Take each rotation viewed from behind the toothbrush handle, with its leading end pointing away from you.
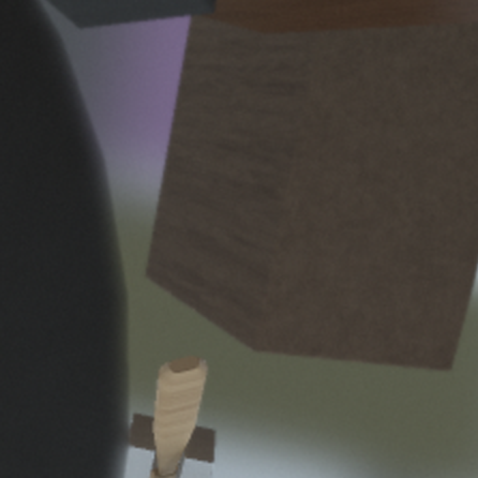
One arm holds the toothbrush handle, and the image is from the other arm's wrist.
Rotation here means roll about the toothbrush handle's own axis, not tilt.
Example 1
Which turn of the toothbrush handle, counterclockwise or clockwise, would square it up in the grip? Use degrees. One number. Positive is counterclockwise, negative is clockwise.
27

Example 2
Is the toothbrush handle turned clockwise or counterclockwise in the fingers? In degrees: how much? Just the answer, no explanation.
clockwise, 27°
